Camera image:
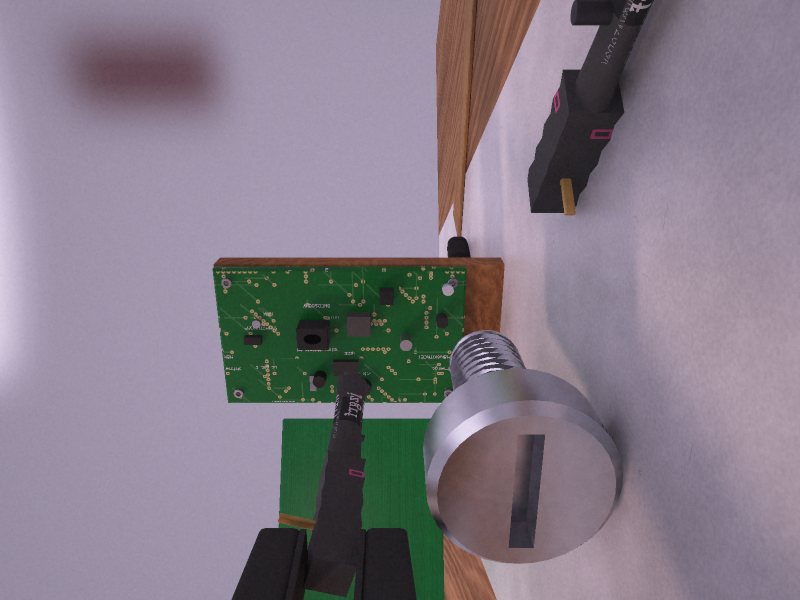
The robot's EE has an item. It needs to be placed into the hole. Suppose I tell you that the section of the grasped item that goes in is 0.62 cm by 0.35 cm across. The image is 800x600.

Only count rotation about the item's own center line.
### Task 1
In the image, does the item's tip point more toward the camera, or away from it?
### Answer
Away

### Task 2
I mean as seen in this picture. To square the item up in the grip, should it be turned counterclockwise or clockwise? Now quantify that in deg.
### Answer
Counterclockwise, 17 degrees

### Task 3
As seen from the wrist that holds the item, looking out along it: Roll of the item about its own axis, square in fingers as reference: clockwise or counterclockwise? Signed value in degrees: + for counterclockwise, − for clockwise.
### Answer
-17

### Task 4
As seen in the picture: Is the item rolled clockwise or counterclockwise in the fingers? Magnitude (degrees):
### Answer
Clockwise, 17 degrees
